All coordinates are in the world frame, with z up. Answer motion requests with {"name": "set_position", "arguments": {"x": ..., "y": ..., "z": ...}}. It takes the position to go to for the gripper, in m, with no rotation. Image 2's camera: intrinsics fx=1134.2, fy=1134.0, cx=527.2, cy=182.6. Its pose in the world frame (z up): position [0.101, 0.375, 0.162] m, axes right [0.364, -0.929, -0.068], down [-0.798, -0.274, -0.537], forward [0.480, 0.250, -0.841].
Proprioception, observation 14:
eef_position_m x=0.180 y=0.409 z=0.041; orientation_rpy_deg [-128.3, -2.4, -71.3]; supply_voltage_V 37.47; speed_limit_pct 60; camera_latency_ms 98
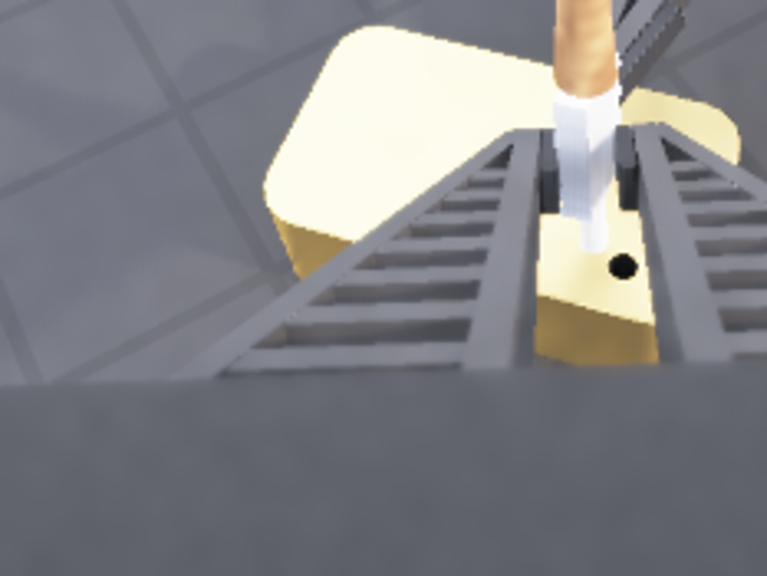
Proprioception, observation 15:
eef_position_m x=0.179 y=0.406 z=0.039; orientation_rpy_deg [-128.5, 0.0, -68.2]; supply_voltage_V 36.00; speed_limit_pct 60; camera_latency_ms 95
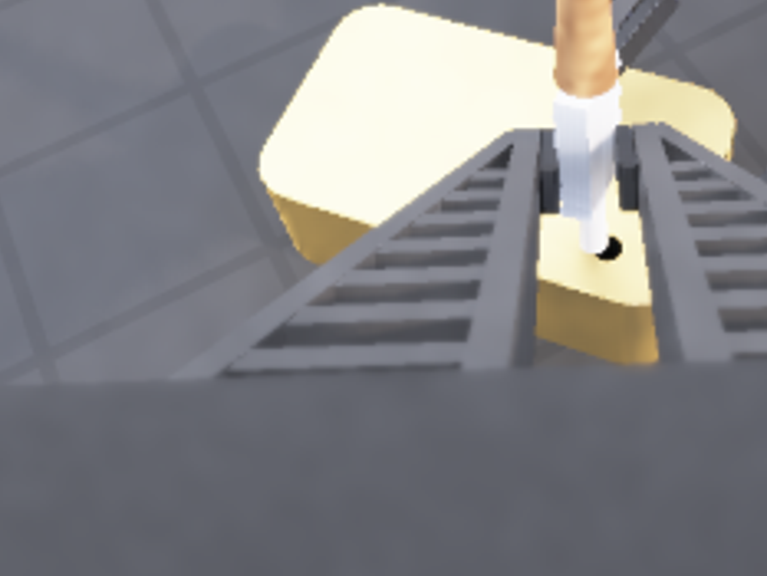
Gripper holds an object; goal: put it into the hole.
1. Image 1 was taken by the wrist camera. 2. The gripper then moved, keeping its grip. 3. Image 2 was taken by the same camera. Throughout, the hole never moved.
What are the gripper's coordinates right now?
x=0.179 y=0.406 z=0.039
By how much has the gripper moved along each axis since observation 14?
x=-0.001 y=-0.003 z=-0.002
